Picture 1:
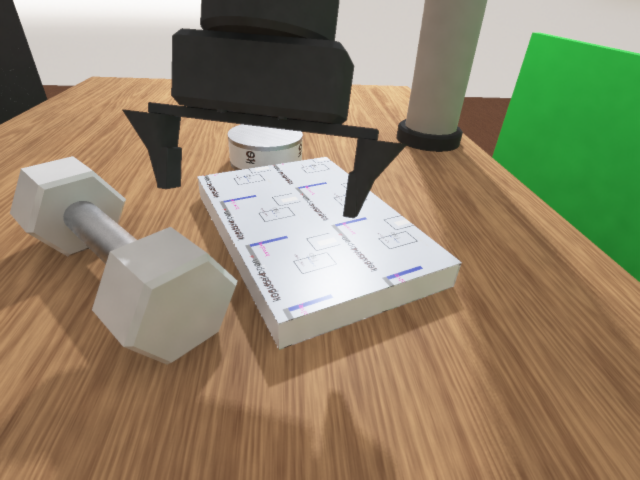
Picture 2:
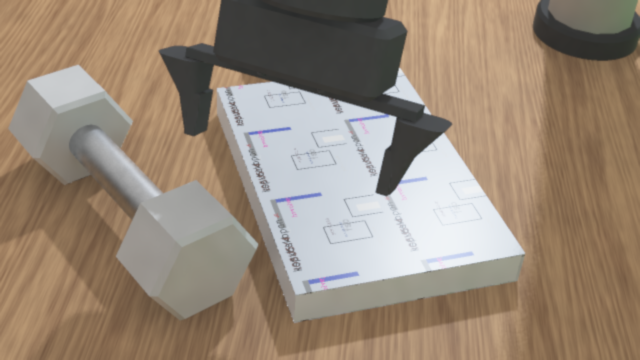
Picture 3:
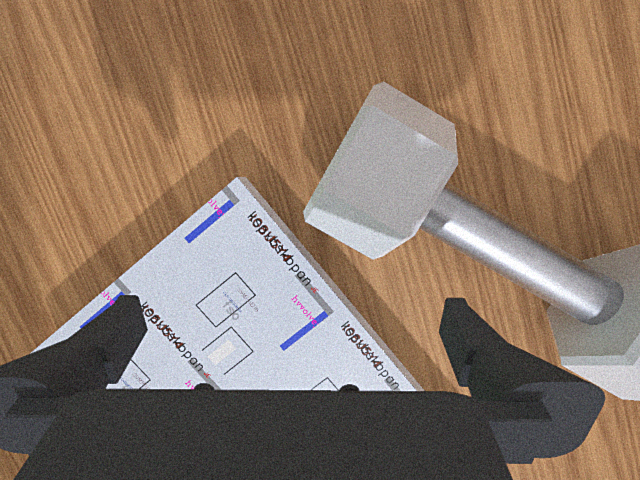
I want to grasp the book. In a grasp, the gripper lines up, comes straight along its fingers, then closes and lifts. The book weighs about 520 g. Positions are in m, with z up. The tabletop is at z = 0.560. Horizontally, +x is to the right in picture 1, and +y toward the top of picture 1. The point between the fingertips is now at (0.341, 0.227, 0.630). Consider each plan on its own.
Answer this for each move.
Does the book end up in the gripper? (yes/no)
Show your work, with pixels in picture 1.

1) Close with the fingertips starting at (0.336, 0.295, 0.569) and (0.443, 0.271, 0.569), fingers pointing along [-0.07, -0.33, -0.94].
Open fingertips: (265, 225) and (393, 246)
Their height above the table: 0.009 m
Way in: a finger hits the book at (399, 223).
Answer: no

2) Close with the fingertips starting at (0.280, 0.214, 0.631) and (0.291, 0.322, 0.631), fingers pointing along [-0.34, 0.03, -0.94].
Open fingertips: (145, 205) and (210, 141)
Their height above the table: 0.071 m
Way in: clear.
Between the pads: nothing. They close 0.134 m to the side of it.
Answer: no
